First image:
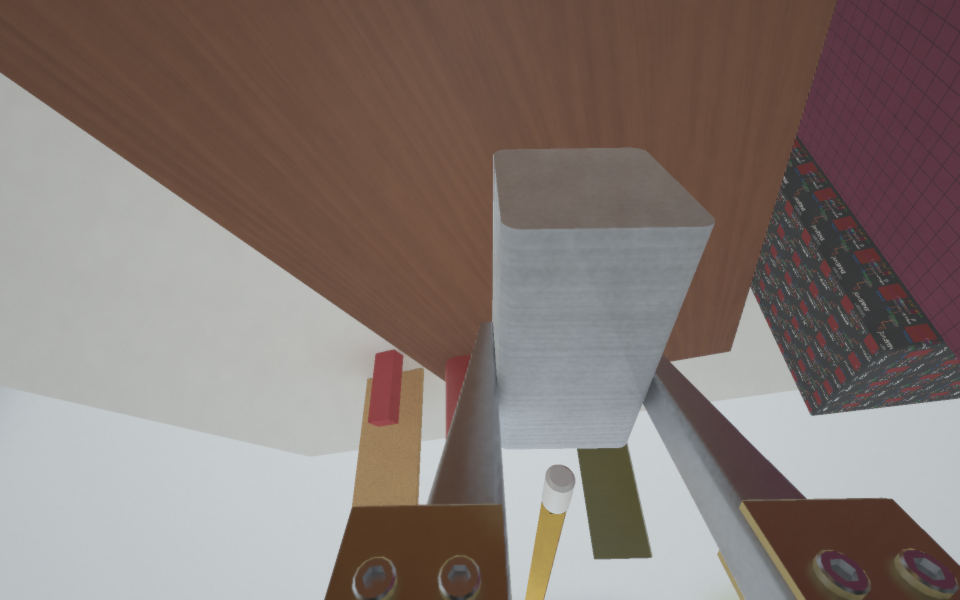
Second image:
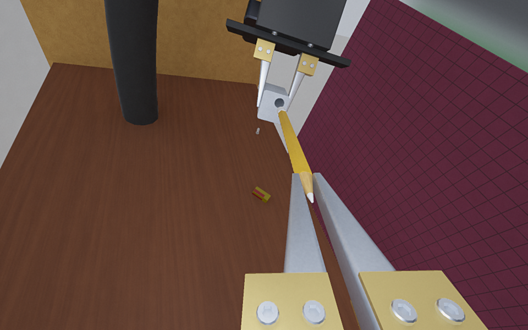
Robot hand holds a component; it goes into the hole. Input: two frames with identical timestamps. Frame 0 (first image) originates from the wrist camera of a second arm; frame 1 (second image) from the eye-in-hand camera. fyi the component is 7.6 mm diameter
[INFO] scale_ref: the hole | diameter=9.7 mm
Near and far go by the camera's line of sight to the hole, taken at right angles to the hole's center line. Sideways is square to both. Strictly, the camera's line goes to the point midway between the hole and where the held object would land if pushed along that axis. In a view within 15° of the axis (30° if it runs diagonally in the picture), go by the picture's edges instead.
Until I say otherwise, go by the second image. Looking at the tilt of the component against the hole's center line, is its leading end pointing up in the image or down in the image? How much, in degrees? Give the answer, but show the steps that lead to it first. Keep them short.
Leading end at (280, 110)
50 mm back along its center line: (287, 128)
If it were straight, that would be at (286, 130)
The difference has a component of 2.1 px up in the image
At about 1.43 px/mm, that's 2.1 / 1.43 = 1.5 mm
Its rear end leans asin(1.5 / 50) = 2° that way, so its leading end points down in the image
So: 2° down

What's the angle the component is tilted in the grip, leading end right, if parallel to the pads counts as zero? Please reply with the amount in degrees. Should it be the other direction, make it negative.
0

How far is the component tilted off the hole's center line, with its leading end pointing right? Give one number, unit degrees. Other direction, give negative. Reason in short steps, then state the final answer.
Leading end at (280, 110)
50 mm back along its center line: (287, 128)
If it were straight, that would be at (286, 130)
The difference has a component of 0.6 px right
At about 1.49 px/mm, that's 0.6 / 1.49 = 0.4 mm
Its rear end leans asin(0.4 / 50) = 0° that way
So: 0
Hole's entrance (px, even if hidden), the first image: (577, 412)
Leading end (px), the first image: (560, 476)
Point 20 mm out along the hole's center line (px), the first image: (565, 462)
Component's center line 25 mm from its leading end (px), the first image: (551, 521)
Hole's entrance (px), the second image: (279, 103)
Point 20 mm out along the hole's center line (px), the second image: (280, 108)
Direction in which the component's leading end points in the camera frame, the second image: [-0.01, -0.46, 0.89]
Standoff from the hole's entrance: 27.2 mm
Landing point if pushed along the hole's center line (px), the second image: (278, 103)
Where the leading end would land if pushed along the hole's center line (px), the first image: (575, 411)
